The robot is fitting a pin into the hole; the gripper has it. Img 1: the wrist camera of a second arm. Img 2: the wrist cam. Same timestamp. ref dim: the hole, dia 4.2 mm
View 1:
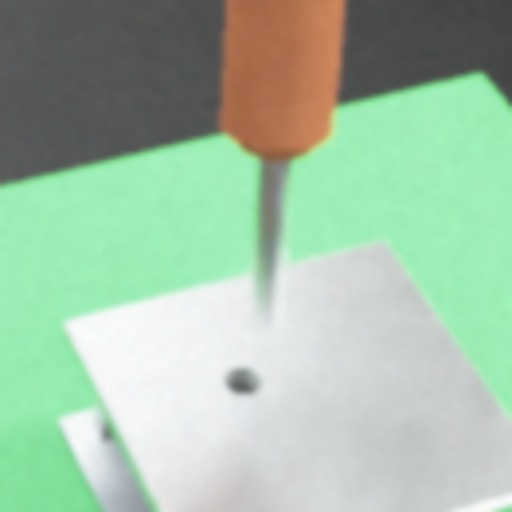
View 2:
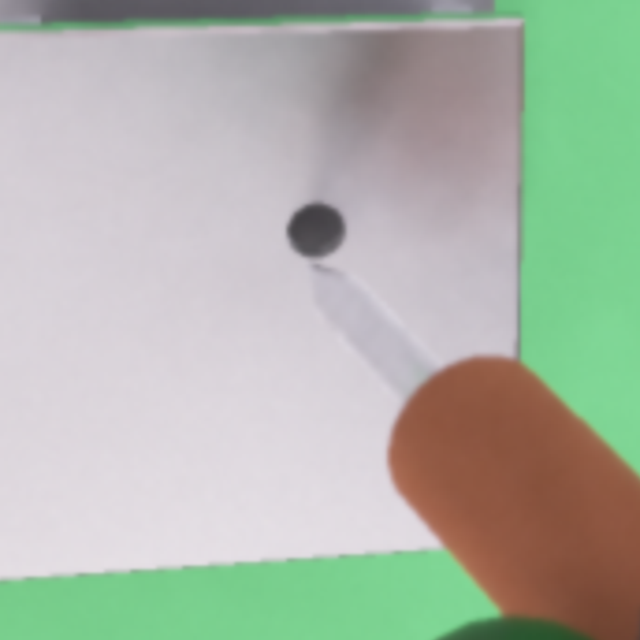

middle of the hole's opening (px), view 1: (242, 381)
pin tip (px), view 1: (261, 363)
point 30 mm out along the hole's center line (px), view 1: (276, 181)
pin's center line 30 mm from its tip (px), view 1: (278, 105)
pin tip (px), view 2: (309, 266)
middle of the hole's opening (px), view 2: (316, 230)
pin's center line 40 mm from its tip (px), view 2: (558, 530)
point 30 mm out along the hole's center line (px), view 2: (344, 390)
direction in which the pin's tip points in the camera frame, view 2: [-0.52, -0.30, 0.80]
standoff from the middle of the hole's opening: 3 mm
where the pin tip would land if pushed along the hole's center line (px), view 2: (307, 251)
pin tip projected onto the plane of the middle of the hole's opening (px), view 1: (257, 381)

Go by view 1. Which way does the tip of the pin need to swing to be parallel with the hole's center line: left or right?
left

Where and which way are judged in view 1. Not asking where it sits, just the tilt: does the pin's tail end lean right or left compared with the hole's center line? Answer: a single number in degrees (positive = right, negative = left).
-5.2

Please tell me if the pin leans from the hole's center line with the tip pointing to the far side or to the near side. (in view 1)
near side

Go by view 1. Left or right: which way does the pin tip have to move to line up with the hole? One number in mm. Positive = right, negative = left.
-2

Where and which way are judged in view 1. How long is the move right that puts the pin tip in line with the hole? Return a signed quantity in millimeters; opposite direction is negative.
-2

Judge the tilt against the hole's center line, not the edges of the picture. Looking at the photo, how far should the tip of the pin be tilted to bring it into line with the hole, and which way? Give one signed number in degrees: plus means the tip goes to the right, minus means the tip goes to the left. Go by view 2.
17.2°

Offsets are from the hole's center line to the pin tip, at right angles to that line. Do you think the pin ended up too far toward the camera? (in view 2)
No

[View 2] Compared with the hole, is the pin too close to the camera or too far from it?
Too far
